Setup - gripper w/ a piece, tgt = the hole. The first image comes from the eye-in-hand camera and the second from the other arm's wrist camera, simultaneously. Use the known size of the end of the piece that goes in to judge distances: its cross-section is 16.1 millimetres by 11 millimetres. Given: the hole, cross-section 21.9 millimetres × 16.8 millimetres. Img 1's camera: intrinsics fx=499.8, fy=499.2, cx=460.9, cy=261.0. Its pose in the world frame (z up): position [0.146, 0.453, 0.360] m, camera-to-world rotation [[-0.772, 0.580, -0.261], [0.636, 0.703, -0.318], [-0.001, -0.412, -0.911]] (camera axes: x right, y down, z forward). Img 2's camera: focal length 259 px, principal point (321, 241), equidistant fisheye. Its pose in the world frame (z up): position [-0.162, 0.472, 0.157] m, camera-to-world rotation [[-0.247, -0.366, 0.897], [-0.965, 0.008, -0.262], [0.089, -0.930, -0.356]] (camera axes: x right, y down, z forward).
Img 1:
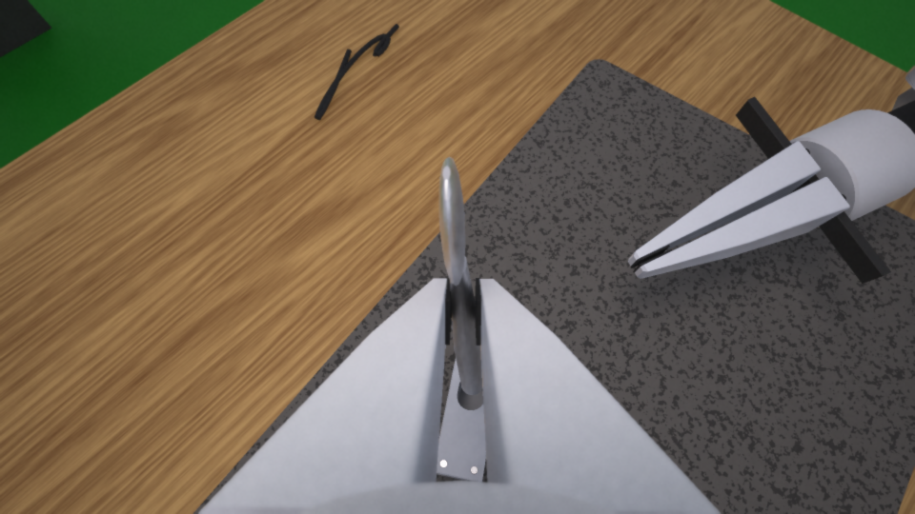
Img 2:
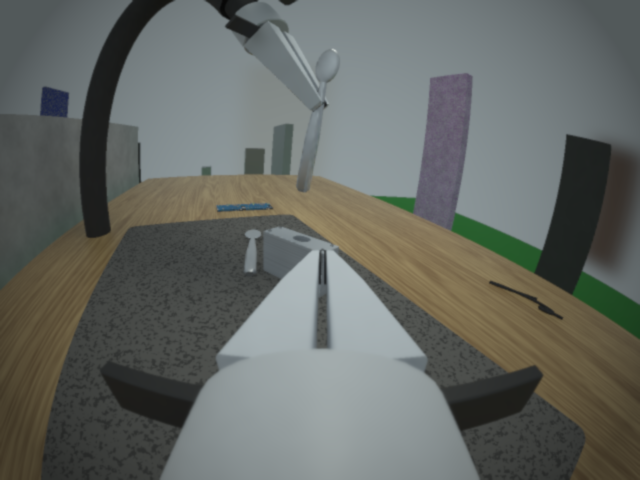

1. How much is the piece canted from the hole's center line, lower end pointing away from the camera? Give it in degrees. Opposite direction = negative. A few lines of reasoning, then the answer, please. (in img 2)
If it were straight, the piece would be seen about 80° from end-on
It's seen about 80° from end-on
Its tail end leans 80 - 80 = 0°
Answer: 0

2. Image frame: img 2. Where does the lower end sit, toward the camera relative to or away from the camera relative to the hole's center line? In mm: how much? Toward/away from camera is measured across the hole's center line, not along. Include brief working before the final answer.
Lower end at (302, 191), hole at (301, 238)
Gap along the axis ≈ 53.6 mm
Pushed straight in, it lands at (299, 237)
Its miss has a component of 0.7 px away from the camera
Scale that way ≈ 0.31 px/mm
Offset = 0.7 / 0.31 = 2.3 mm
Answer: Away, 2.3 mm

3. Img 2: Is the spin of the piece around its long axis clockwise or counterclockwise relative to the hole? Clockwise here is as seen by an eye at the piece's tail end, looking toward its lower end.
Counterclockwise

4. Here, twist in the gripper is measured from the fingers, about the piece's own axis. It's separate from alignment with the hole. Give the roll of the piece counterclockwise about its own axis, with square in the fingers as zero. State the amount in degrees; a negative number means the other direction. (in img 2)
0
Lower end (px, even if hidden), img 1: (472, 381)
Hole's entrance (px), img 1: (471, 391)
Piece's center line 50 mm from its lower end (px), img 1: (468, 347)
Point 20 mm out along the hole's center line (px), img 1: (472, 385)
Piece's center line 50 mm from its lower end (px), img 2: (310, 146)
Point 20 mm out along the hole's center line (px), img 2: (302, 221)
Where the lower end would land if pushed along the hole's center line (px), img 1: (470, 398)

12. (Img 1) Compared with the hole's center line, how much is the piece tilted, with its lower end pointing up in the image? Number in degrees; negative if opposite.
-5

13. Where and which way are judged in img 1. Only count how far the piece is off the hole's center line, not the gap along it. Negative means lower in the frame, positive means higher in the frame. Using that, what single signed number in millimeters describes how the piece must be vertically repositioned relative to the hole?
+3.9 mm

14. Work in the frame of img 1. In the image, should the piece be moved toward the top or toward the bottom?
Top
